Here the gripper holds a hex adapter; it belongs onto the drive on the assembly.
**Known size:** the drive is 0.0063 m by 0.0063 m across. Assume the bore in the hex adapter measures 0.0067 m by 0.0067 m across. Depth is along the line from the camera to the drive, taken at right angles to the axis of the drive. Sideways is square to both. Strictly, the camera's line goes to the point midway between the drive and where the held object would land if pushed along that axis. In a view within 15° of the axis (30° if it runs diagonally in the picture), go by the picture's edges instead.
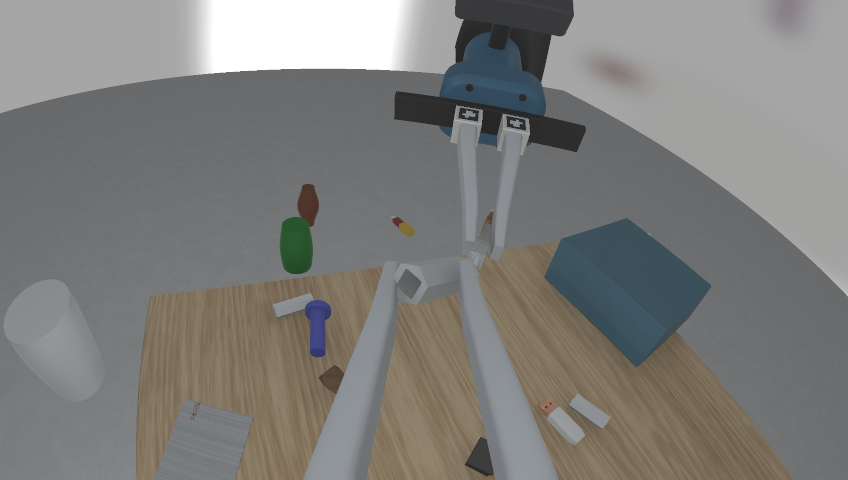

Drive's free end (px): [474, 261]
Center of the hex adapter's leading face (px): [463, 272]
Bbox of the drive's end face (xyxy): [467, 253, 482, 268]
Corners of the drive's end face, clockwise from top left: [471, 253], [482, 257], [478, 268], [467, 264]
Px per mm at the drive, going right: 2.4
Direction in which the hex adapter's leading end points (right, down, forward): [0.56, -0.03, 0.83]
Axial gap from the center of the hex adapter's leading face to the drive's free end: 17.1 mm
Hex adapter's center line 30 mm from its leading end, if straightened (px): [446, 304]
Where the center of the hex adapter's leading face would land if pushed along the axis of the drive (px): [470, 259]

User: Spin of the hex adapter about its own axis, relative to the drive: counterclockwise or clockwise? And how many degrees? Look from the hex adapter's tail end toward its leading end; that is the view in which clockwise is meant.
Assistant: Clockwise, 11°

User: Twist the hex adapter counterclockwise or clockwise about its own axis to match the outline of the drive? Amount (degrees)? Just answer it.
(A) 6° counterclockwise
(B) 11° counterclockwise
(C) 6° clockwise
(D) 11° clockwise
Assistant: B

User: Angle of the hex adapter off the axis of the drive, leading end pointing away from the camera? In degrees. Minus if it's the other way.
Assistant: 3

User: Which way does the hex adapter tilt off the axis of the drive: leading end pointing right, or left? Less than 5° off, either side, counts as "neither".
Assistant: Right

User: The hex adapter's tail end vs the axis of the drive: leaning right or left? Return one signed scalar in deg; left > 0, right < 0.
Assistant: 21
